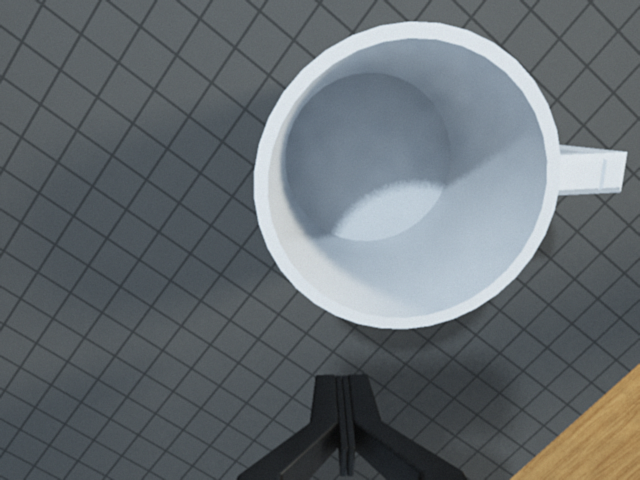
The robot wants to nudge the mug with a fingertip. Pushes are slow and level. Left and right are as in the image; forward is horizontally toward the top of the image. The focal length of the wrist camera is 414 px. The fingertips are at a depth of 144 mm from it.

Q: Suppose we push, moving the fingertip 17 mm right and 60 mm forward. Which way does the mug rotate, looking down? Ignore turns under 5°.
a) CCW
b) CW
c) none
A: c

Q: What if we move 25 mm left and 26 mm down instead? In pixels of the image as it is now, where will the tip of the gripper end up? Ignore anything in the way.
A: [274, 349]

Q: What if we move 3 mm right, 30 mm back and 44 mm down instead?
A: [340, 385]
